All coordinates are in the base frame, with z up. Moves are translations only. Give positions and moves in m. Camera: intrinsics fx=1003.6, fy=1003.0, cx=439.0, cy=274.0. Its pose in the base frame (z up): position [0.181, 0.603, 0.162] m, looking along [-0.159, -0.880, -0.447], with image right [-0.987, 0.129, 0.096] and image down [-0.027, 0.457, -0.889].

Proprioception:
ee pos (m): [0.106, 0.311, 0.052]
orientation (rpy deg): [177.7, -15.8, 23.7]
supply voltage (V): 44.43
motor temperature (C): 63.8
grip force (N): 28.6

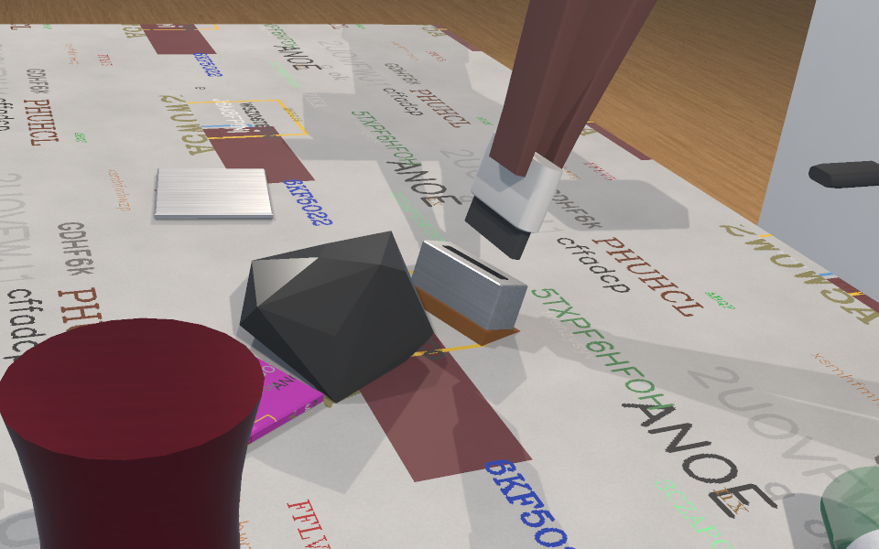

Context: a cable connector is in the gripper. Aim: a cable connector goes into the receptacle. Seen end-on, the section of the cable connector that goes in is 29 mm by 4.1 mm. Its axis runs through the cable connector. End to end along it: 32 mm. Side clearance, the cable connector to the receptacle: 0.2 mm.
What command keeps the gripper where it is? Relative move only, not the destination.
[0.000, 0.000, 0.000]
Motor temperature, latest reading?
63.8 C
